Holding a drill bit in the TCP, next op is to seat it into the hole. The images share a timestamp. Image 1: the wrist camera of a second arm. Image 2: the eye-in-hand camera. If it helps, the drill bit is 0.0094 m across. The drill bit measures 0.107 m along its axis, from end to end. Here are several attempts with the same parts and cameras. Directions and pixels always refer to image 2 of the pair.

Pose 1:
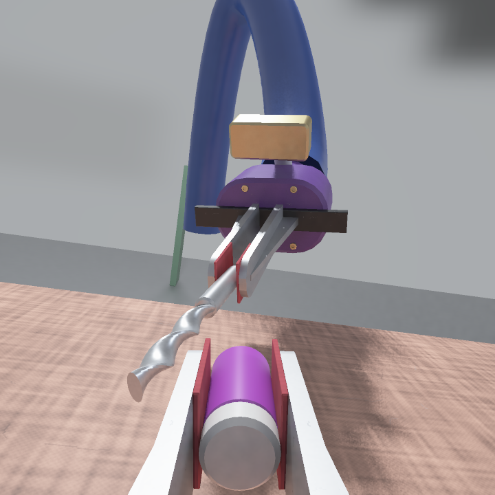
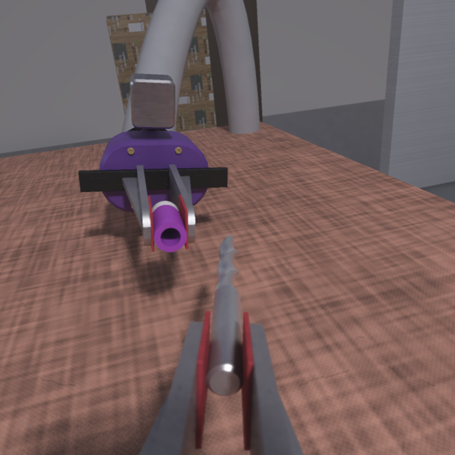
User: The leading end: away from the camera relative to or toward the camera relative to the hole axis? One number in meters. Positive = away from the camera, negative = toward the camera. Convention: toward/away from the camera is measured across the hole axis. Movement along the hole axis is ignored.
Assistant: 0.0152
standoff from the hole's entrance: 0.0010 m

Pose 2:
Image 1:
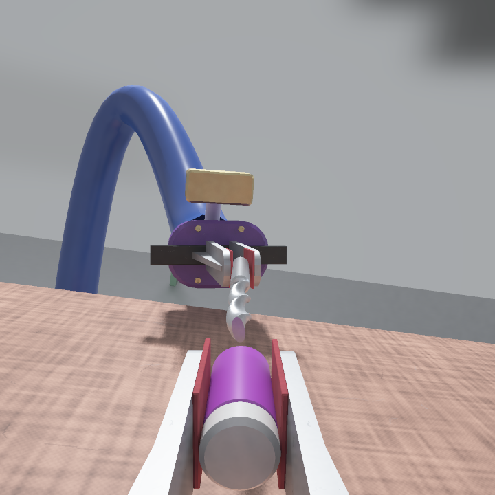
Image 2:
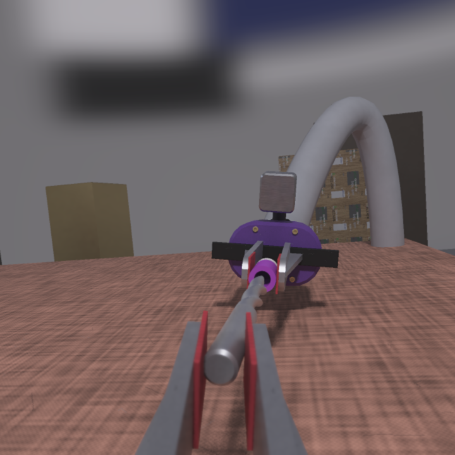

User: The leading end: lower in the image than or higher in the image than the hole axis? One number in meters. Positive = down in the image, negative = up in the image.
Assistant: -0.0022
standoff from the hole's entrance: 0.0271 m

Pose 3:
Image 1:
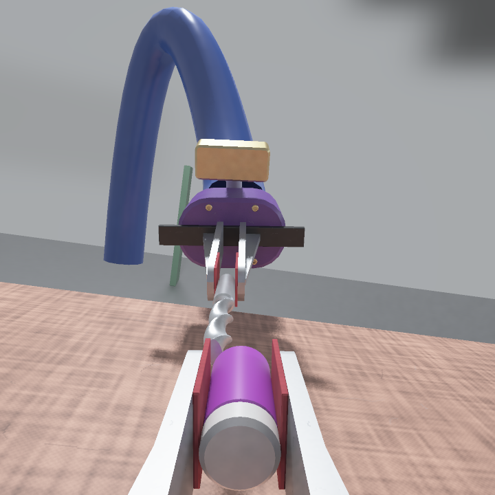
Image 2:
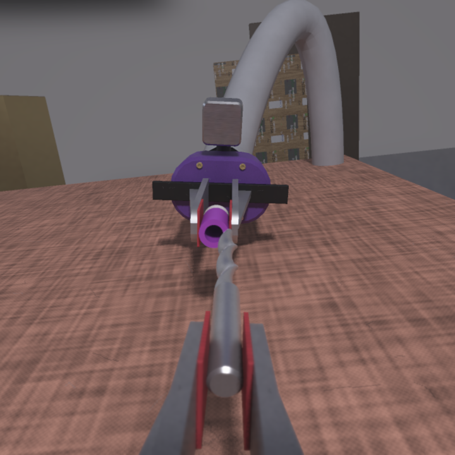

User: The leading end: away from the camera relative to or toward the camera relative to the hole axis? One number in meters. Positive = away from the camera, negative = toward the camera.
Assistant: -0.0019
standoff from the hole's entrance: 0.0094 m

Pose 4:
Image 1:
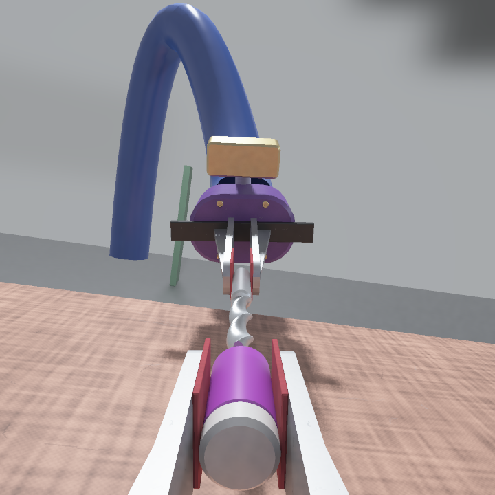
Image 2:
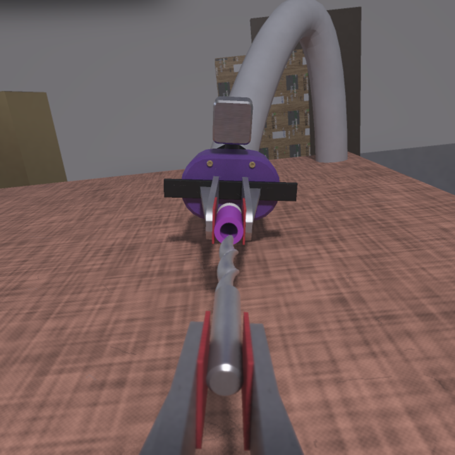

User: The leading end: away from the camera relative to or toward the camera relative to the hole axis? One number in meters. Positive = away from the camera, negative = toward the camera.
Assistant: 0.0016
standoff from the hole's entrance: 0.0158 m
